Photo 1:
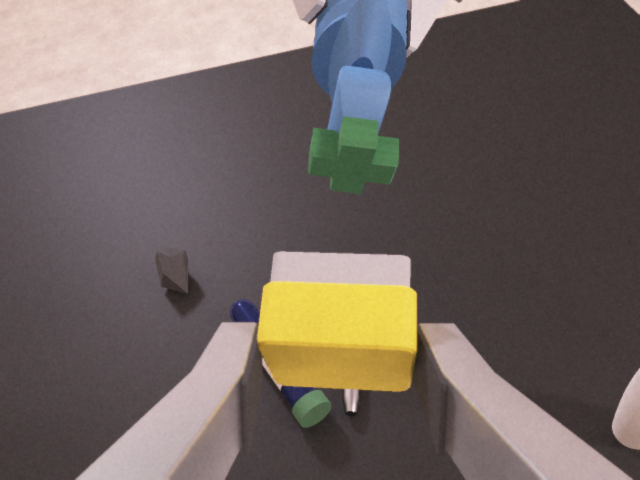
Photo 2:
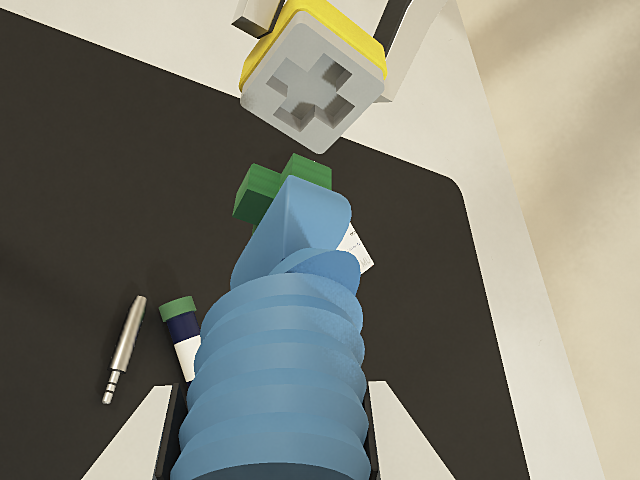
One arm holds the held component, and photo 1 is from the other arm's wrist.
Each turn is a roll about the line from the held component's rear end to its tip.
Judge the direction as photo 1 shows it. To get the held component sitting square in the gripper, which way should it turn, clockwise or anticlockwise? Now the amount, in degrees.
Clockwise, 26 degrees

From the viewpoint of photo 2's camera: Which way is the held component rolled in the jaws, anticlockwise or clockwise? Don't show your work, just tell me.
Clockwise

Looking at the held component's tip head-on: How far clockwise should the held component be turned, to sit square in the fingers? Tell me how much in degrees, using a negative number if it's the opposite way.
26

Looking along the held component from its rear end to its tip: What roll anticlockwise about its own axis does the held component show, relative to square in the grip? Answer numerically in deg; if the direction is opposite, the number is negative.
-26

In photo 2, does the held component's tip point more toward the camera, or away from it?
Away
